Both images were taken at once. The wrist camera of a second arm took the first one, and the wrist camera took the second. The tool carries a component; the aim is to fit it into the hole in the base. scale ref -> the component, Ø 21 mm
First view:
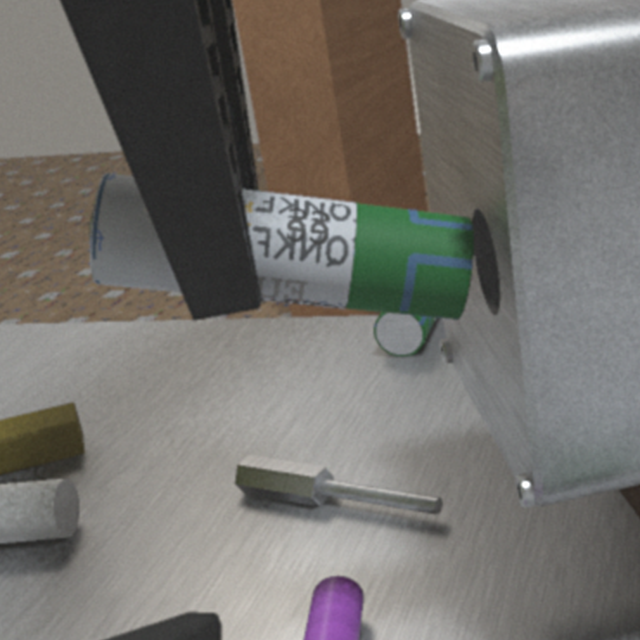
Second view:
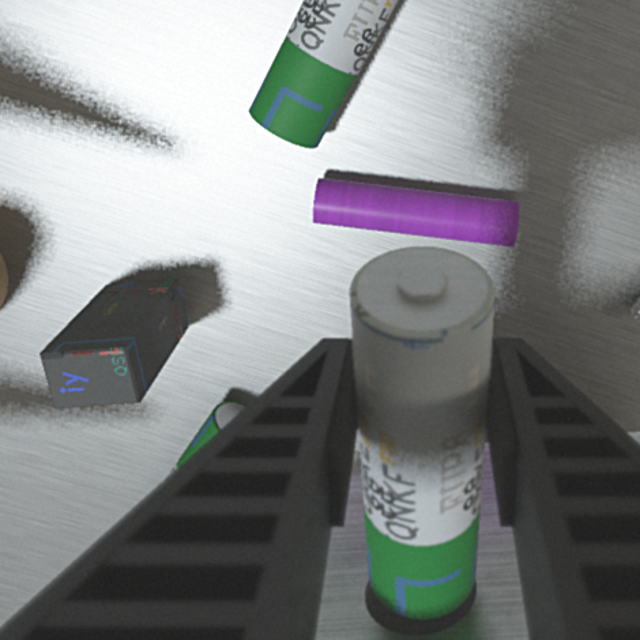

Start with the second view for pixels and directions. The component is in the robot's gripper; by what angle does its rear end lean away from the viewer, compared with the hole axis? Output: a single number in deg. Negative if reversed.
-16

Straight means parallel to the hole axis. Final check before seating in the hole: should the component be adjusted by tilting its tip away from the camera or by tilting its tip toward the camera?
It should be adjusted by tilting its tip 16° toward the camera.

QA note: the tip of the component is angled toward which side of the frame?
Left

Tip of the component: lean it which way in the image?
Right

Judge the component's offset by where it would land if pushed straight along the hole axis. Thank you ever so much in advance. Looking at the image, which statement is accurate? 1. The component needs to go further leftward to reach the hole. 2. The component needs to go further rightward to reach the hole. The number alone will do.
1

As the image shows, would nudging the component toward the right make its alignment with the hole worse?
Yes

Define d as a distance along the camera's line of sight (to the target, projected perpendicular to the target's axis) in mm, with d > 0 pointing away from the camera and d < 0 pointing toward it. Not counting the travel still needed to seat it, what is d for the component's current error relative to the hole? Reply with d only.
0.8

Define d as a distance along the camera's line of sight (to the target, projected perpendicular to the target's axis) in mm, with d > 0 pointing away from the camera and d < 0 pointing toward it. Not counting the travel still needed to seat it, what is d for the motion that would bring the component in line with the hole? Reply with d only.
-0.8
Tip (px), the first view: (464, 268)
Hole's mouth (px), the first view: (485, 262)
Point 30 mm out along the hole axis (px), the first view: (338, 287)
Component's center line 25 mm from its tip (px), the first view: (340, 254)
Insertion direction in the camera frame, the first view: [0.96, -0.18, 0.21]
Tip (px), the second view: (422, 568)
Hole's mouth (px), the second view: (420, 589)
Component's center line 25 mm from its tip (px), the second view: (422, 486)
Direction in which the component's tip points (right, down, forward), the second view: [0.00, 0.82, 0.57]
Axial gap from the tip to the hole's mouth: 4.4 mm
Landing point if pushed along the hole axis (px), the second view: (424, 586)
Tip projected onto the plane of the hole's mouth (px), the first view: (485, 264)

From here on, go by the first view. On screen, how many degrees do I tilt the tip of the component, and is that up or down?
16°, up

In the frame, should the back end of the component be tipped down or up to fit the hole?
down

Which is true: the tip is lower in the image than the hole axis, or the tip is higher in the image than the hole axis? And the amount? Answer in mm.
0.6 mm lower
